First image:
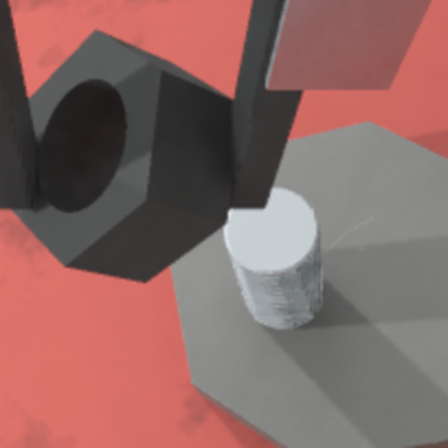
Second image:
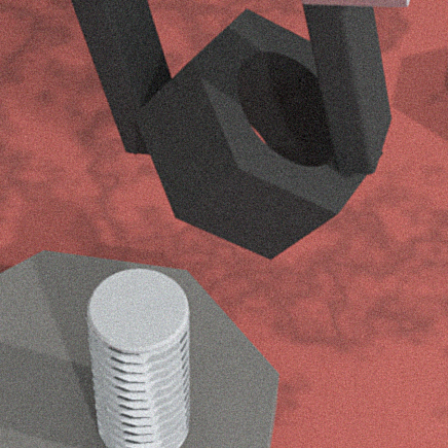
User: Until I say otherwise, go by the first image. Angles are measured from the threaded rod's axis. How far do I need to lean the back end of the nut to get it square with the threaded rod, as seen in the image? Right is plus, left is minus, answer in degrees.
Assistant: 35°
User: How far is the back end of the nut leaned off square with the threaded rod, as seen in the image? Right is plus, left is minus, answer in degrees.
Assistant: -35°
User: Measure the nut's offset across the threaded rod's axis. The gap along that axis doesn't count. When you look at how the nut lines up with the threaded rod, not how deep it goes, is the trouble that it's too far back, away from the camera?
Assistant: No
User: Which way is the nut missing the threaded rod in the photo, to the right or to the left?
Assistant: It's missing it to the left.
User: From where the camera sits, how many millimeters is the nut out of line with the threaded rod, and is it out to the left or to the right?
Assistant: 19.2 mm, to the left
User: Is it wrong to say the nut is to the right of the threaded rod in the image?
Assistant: Yes
